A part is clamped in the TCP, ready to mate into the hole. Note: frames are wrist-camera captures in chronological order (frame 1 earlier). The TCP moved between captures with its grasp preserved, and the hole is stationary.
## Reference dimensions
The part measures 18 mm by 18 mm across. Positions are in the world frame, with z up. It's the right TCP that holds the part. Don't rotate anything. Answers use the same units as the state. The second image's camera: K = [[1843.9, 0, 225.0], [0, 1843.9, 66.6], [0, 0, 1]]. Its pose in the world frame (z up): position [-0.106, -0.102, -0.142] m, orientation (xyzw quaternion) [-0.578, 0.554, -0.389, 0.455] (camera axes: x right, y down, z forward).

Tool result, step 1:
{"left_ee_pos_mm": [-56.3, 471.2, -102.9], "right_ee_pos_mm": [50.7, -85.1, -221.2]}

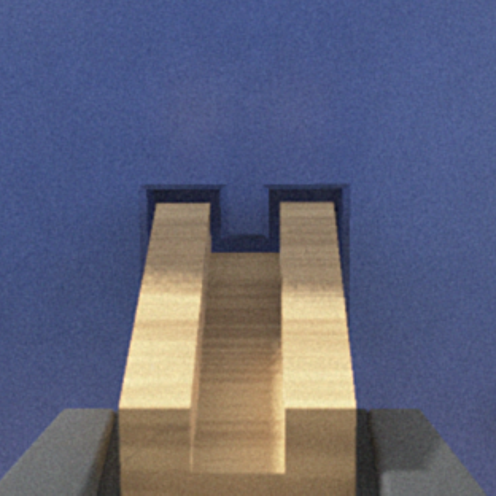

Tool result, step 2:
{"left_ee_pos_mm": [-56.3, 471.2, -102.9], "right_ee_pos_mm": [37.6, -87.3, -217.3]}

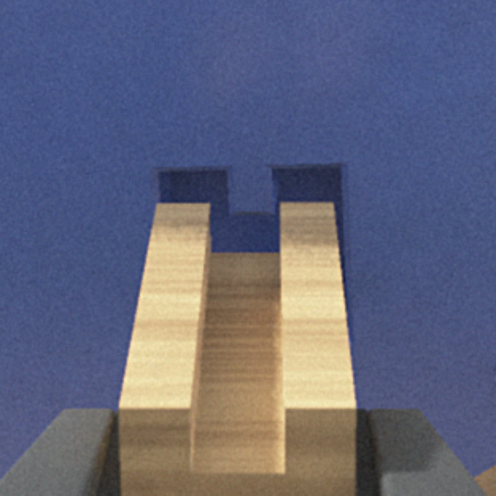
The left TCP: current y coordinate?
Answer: 471.2 mm
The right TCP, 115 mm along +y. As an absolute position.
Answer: [37.6, 27.7, -217.3]
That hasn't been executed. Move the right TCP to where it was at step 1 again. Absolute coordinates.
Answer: [50.7, -85.1, -221.2]
